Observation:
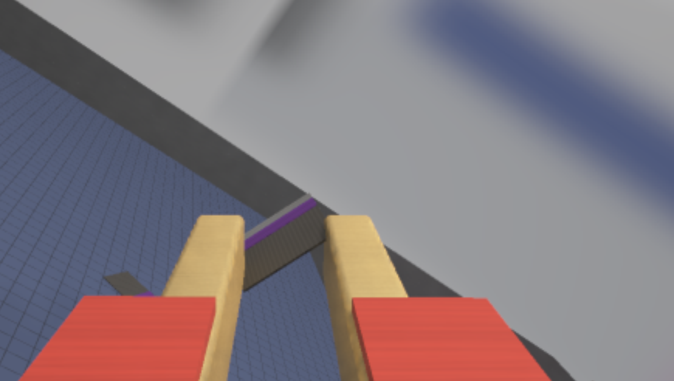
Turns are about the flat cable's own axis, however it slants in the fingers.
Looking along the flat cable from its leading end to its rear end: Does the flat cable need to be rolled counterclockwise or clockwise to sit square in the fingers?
Counterclockwise

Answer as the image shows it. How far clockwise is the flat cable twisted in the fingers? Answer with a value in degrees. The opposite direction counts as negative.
-31

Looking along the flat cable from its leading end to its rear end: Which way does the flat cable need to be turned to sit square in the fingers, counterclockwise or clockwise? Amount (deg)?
Counterclockwise, 31°

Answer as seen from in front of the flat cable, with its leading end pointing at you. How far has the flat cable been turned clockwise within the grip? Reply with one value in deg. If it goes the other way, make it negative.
31
